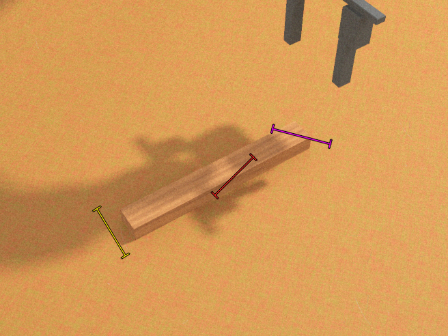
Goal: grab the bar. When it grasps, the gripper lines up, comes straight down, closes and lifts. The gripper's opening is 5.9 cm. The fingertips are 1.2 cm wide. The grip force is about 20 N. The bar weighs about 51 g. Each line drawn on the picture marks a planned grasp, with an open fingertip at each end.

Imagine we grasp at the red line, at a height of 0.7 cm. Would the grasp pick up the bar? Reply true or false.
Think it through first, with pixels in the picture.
Open fingertips: (214, 195) and (253, 157)
Way in: a finger hits the bar at (211, 189).
Answer: false
